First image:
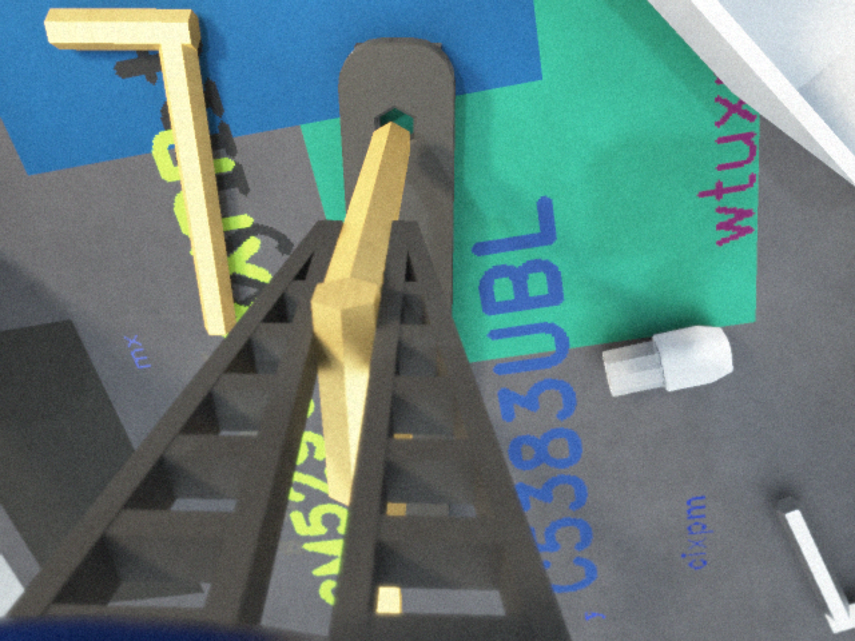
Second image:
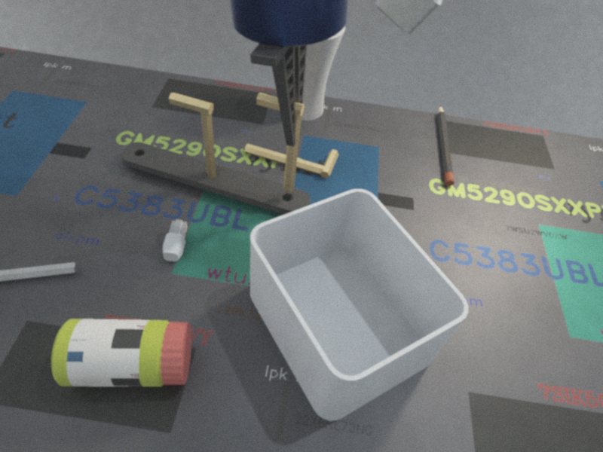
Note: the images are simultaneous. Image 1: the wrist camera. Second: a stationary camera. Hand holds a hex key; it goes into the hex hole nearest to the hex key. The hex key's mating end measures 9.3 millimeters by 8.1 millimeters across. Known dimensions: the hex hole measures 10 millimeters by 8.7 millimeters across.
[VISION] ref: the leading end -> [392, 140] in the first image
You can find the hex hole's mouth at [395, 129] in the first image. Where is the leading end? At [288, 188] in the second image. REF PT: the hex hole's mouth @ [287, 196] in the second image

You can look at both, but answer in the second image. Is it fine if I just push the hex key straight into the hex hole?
Yes. It's lined up and straight, so push it straight in.
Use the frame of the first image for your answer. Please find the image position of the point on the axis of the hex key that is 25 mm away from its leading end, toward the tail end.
[383, 178]
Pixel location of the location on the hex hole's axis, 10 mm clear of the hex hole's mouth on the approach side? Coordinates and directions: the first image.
[392, 141]
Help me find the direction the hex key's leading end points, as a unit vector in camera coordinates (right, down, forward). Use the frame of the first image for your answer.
[0.03, -0.49, 0.87]
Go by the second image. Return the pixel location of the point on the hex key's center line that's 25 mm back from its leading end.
[290, 167]
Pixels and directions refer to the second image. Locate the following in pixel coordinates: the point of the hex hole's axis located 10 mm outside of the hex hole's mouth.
[288, 189]
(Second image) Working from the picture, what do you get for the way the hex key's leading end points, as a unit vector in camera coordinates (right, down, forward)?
[-0.09, 0.63, 0.77]
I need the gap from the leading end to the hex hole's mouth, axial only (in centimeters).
1.03
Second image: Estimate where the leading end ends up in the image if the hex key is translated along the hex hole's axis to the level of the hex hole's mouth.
[287, 197]
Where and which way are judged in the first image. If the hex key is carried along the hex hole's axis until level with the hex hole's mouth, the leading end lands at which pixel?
[395, 128]
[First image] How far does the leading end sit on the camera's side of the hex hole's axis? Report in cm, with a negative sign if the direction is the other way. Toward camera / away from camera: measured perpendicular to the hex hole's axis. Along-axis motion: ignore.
+0.03
